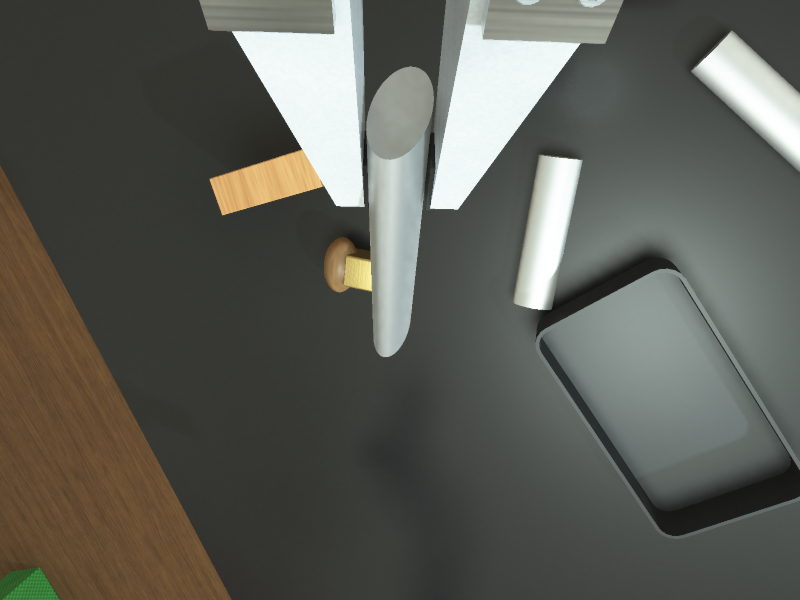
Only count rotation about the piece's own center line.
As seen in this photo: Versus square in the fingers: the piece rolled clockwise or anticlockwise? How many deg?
clockwise, 13 degrees

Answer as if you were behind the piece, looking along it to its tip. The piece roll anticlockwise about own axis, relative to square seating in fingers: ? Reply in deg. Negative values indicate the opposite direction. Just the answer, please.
-13

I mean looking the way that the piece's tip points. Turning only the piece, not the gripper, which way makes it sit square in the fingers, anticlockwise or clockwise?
anticlockwise

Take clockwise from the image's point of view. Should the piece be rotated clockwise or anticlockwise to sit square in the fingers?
anticlockwise
